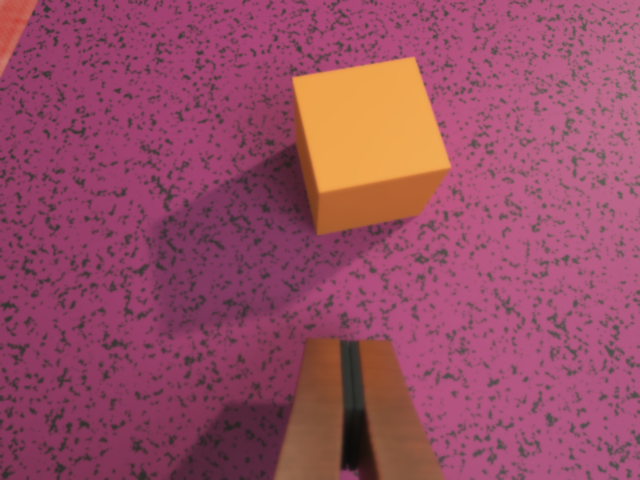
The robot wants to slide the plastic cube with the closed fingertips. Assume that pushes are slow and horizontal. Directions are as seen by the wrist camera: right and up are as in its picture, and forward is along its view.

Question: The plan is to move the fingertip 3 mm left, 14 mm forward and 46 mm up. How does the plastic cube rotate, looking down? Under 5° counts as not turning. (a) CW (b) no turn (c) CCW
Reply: a

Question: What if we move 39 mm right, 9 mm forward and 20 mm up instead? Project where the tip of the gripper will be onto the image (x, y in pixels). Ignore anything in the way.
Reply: (491, 286)

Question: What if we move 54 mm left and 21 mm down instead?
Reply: (126, 454)

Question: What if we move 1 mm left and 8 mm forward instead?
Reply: (340, 360)

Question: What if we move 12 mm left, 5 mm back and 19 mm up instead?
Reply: (297, 296)
